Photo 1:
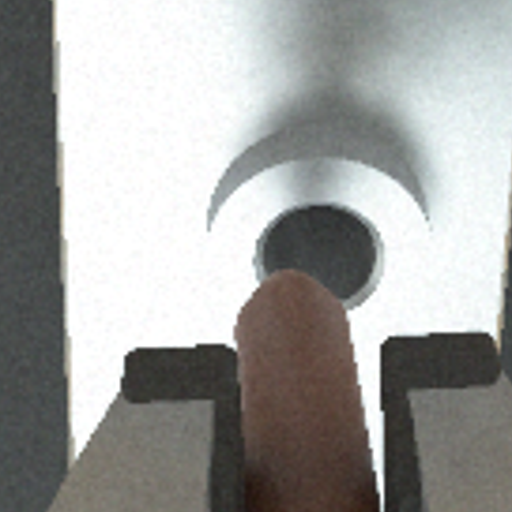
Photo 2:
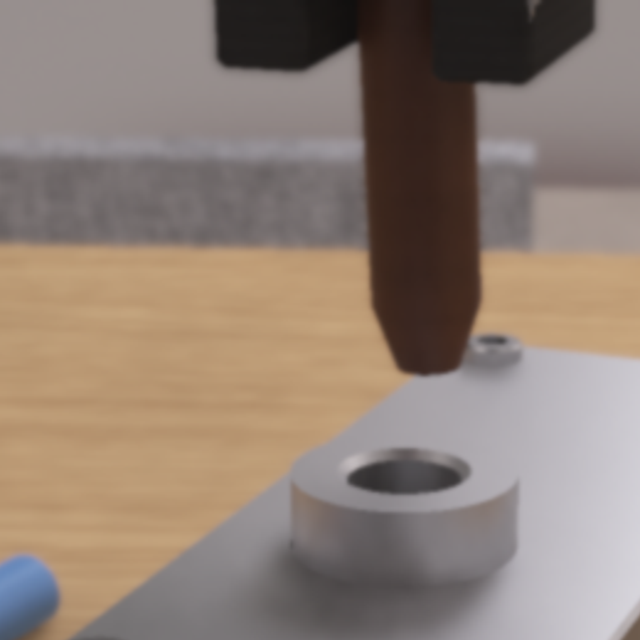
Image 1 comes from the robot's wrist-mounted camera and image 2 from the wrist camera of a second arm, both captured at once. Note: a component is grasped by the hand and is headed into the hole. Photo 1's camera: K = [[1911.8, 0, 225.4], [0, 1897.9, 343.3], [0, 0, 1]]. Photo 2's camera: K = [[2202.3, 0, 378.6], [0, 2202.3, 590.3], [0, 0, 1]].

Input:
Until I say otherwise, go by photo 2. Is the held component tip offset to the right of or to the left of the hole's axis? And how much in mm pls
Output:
right, 2 mm
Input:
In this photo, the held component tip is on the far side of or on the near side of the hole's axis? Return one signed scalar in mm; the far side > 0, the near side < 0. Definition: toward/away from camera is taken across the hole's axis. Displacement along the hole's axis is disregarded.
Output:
-3
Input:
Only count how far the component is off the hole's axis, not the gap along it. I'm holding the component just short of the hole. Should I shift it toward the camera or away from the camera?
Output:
I should shift it away from the camera.
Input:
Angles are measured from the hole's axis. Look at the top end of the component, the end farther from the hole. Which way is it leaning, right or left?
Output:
Left
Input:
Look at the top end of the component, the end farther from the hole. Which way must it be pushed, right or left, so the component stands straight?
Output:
Right
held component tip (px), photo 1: (288, 298)
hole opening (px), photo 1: (319, 260)
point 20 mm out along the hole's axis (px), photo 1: (328, 393)
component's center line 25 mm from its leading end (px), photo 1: (310, 484)
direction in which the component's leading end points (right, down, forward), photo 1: [-0.03, -0.49, 0.87]
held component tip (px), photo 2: (428, 366)
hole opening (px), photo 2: (404, 470)
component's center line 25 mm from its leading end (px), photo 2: (416, 29)
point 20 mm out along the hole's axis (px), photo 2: (404, 219)
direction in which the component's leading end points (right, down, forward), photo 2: [0.05, 0.92, 0.40]
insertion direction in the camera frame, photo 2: [0.00, 0.92, 0.40]
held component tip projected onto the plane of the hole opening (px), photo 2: (428, 482)
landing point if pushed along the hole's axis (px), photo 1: (286, 241)
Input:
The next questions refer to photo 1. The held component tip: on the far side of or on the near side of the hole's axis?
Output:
near side
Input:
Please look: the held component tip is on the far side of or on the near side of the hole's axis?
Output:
near side
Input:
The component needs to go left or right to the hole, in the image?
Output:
Right
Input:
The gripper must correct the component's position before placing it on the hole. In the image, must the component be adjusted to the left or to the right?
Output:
To the right
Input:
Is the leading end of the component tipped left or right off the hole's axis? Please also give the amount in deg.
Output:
left, 2°
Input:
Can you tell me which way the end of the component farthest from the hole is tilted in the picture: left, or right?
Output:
Right
